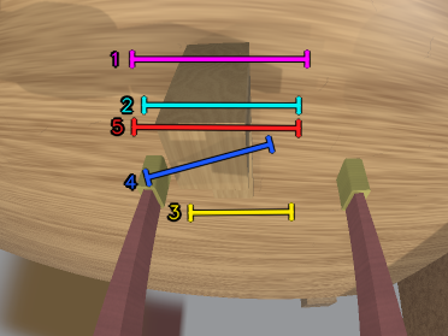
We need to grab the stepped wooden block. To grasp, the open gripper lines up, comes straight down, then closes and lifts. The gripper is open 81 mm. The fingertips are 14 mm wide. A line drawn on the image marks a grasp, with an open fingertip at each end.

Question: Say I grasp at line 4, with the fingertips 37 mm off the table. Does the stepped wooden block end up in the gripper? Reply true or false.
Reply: false
